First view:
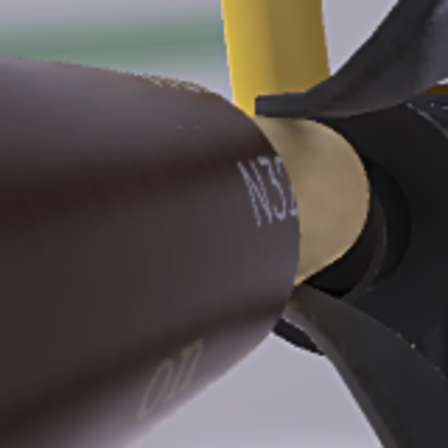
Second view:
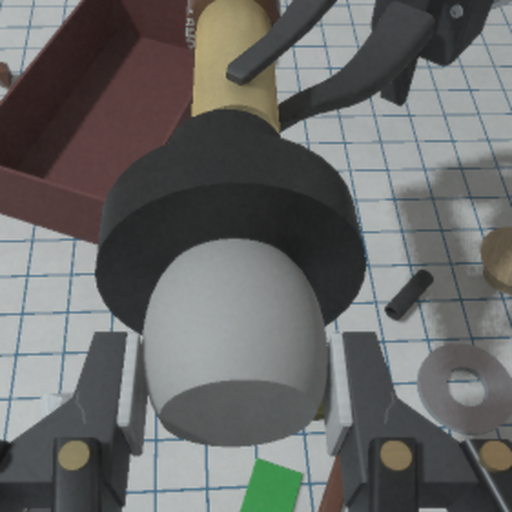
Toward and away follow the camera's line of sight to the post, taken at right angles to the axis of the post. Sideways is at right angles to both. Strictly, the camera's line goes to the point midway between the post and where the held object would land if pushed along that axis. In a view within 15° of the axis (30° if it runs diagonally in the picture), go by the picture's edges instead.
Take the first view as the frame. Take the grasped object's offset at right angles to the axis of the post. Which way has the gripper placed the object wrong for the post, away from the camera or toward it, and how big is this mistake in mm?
Away from the camera, 4.9 mm.
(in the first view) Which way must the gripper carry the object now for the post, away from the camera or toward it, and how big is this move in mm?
Toward the camera, 4.9 mm.
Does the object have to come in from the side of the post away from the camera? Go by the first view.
Yes
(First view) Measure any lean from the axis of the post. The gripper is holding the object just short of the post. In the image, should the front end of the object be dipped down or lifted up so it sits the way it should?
down
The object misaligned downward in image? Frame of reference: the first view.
Yes
